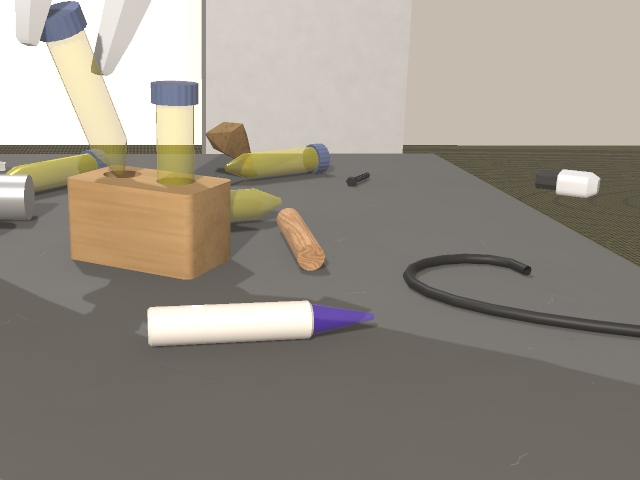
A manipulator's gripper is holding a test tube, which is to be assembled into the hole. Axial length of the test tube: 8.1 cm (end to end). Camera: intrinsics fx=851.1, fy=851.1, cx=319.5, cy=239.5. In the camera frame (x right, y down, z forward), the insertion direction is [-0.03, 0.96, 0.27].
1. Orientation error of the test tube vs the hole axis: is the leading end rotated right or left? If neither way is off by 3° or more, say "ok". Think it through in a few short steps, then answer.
Leading end at (120, 172)
50 mm back along its center line: (81, 77)
If it were straight, that would be at (117, 64)
The difference has a component of 35.4 px left
At about 2.3 px/mm, that's 35.4 / 2.3 = 15.4 mm
Its back end leans asin(15.4 / 50) = 18° that way, so its leading end points right
Answer: Right
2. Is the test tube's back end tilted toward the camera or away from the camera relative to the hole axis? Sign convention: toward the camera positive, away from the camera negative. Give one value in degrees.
+17
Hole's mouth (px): (122, 174)
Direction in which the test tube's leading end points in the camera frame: [0.21, 0.79, 0.58]
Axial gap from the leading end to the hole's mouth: 1.0 mm
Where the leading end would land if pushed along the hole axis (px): (120, 174)
